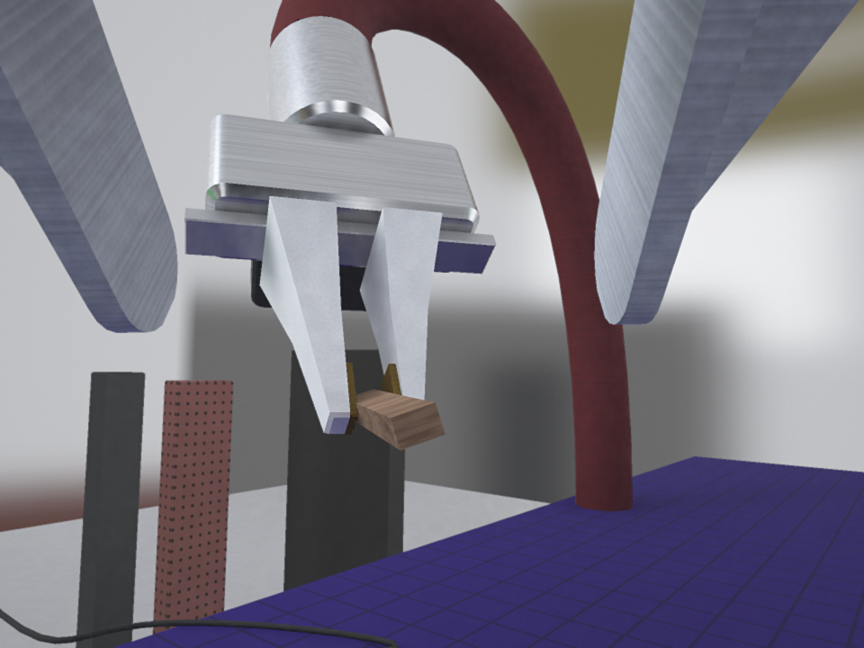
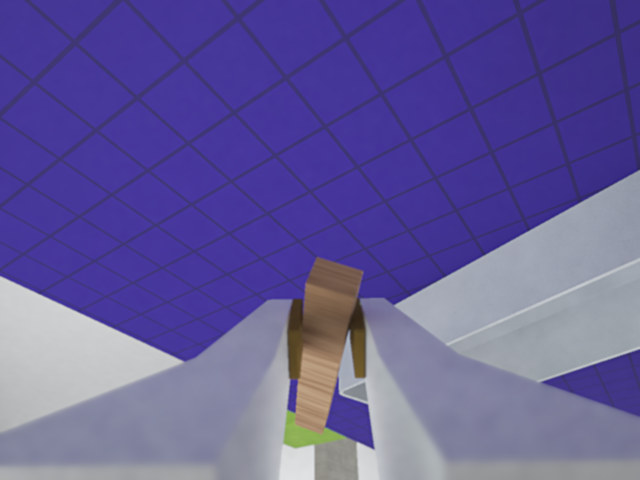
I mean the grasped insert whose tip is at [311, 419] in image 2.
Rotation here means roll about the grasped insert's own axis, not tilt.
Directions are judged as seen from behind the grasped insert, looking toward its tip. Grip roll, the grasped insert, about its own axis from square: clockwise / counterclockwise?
clockwise
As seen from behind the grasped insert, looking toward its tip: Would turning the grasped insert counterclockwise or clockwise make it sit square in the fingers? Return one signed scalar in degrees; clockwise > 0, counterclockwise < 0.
-19
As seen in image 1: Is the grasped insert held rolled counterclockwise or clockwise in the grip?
counterclockwise
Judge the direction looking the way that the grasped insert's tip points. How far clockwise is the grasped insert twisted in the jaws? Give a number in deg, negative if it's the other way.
+19
